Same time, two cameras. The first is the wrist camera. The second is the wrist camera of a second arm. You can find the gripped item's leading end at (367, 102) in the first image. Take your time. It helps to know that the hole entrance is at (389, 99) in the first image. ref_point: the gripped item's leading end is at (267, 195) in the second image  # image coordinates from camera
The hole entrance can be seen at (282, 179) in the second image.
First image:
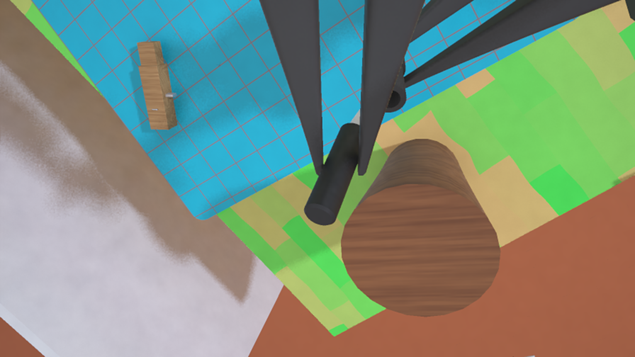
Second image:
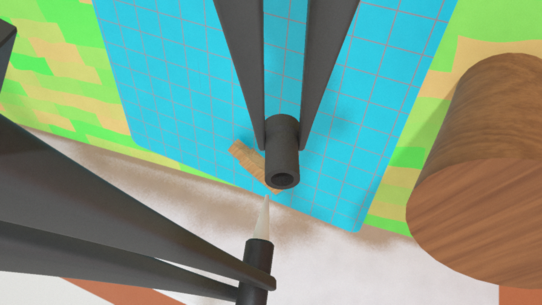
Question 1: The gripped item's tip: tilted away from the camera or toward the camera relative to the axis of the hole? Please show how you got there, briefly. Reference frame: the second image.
If it were straight, the gripped item would be seen about 57° from end-on
It's seen about 72° from end-on
Its tail end leans 72 - 57 = 15° away from the camera, so its tip points toward the camera
Answer: Toward
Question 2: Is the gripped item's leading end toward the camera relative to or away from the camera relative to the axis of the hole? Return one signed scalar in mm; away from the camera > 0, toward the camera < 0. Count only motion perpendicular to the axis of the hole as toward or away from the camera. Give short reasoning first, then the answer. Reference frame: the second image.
The second image: tip at (267, 195), hole at (282, 179)
The first image: tip at (367, 102), hole at (389, 99)
Let g be the gap along the axis, d the offset away from the second image's camera, and s the offset to the right in the second image
s ≈ -6.4 mm
In the second image it looks 6.5 mm out along the axis: 0.82 g + 0.58 d + 0.01 s = 6.5
In the first image it looks -9.7 mm across the axis (right is positive): -0.88 d + 0.48 s = -9.7
Solving: g = 2.7 mm, d = 7.5 mm
Answer: 7.5
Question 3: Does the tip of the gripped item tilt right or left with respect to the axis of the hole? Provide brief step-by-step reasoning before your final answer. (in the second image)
Tip at (267, 195)
30 mm back along its center line: (256, 266)
If it were straight, that would be at (266, 261)
The difference has a component of 10.9 px left
At about 2.57 px/mm, that's 10.9 / 2.57 = 4.2 mm
Its tail end leans asin(4.2 / 30) = 8° that way, so its tip points right
Answer: Right
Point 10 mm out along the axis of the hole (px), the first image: (390, 113)
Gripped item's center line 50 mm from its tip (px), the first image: (331, 186)
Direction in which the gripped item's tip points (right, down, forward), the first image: [0.33, -0.73, 0.60]
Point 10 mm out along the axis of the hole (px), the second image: (282, 200)
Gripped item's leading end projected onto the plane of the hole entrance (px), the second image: (267, 189)
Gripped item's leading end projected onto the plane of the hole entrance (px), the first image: (366, 98)
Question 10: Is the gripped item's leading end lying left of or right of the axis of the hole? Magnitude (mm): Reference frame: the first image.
Left, 9.8 mm
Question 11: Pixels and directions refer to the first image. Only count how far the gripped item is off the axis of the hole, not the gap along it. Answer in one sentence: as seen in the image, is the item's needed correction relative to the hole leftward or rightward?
Its needed correction is rightward.
